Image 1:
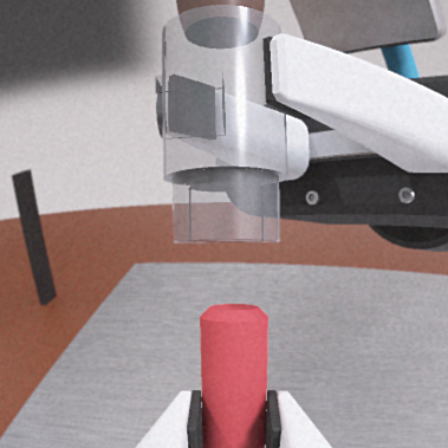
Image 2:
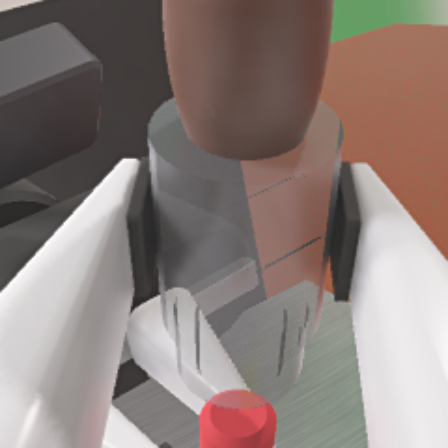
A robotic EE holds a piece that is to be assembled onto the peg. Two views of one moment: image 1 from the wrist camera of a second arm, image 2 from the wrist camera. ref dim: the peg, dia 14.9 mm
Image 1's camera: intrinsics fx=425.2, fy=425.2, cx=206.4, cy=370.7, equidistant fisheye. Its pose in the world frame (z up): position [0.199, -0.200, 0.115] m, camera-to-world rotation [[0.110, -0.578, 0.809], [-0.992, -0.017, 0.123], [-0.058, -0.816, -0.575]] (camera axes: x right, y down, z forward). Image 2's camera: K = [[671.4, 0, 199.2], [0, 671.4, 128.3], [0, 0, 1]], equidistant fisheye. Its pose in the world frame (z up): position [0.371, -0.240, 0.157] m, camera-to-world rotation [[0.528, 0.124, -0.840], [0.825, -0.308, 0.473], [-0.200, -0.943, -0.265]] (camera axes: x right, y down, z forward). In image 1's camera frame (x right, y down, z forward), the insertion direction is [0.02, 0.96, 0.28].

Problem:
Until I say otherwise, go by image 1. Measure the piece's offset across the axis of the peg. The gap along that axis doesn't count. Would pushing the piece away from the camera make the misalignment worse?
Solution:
No

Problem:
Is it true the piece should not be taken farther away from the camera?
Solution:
No
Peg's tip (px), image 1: [233, 306]
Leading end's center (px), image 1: [226, 241]
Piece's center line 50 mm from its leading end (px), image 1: [221, 26]
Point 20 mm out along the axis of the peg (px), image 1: [232, 214]
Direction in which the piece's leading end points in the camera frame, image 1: [0.02, 0.96, 0.28]
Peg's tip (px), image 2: [238, 413]
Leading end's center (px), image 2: [239, 359]
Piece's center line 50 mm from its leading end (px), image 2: [246, 113]
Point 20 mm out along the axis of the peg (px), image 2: [240, 348]
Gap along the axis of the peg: 14 mm
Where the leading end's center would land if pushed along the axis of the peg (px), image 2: [237, 404]
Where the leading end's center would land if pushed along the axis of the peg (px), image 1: [227, 308]
